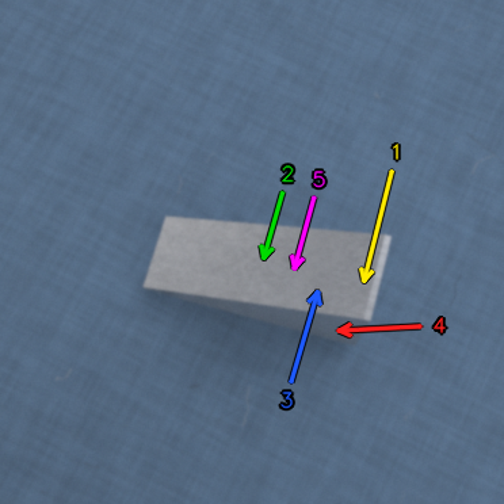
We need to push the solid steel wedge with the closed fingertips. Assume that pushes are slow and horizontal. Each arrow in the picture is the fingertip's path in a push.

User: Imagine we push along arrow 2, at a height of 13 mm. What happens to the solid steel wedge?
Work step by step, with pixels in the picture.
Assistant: The push goes from (282, 192) to (263, 258).
In the picture, it goes mostly down.
The center of mass is at (291, 278).
The push's line passes left of the center of mass.
Pushing down, left of the center of mass, turns it counterclockwise.
Answer: It slides, and turns counterclockwise by about 25° (seen from above).
